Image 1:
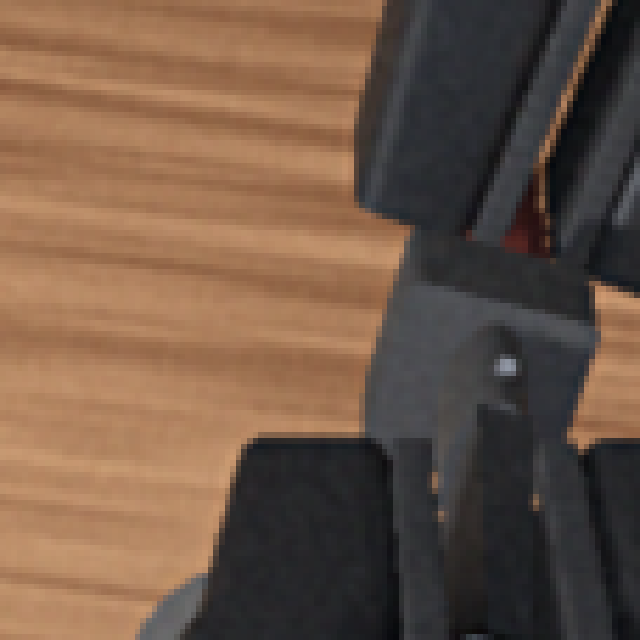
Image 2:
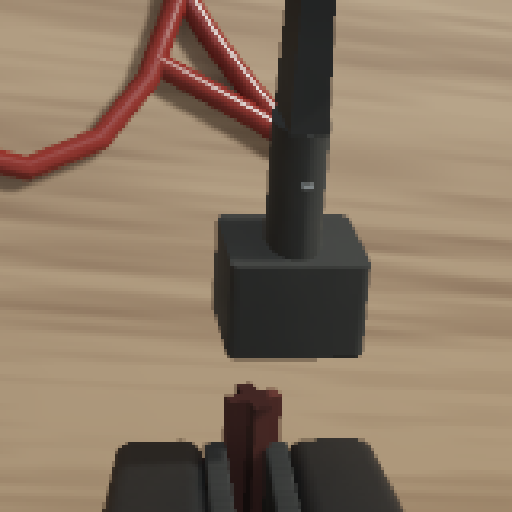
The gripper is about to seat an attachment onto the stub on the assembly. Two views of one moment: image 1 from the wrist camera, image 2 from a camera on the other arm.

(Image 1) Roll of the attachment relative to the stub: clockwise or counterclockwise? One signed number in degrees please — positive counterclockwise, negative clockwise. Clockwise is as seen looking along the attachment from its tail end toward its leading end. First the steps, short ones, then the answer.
Across its leading end, its midline runs from [385, 308] to [568, 354]
Matched to the stub, that would run from [382, 329] to [572, 333]
So it's rolled about 14° clockwise
=> -14

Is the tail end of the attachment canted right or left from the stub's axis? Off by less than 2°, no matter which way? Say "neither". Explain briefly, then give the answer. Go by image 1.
Leading end at [477, 331]
30 mm back along its center line: [487, 536]
If it were straight, that would be at [496, 535]
The difference has a component of 9.6 px left
At about 16.54 px/mm, that's 9.6 / 16.54 = 0.6 mm
Its tail end leans asin(0.6 / 30) = 1° that way, so its leading end points right
=> neither

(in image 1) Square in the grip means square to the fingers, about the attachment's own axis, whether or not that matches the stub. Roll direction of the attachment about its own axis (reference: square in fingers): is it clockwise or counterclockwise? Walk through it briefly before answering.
Across its leading end, its midline runs from [385, 308] to [568, 354]
Square in the fingers, that would run from [382, 329] to [572, 333]
So it's rolled about 14° clockwise
=> Clockwise

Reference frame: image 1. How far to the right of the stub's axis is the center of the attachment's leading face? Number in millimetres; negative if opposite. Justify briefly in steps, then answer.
Leading end at [477, 331], stub at [515, 294]
Gap along the axis ≈ 6.7 mm
Pushed straight on, it lands at [473, 292]
Its miss has a component of 41.3 px left
Scale that way ≈ 14.16 px/mm
Offset = 41.3 / 14.16 = 2.9 mm
=> -2.9

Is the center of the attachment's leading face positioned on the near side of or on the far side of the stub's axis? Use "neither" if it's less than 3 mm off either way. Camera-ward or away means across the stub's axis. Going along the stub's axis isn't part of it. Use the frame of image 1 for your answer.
neither
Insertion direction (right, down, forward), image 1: [0.00, -0.45, 0.89]
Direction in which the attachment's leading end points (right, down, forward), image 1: [0.02, -0.45, 0.89]
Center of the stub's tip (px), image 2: [253, 395]
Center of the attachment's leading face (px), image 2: [285, 331]
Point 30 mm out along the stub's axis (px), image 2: [267, 103]
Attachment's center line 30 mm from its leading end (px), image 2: [308, 28]
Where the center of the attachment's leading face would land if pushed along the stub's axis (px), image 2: [281, 392]
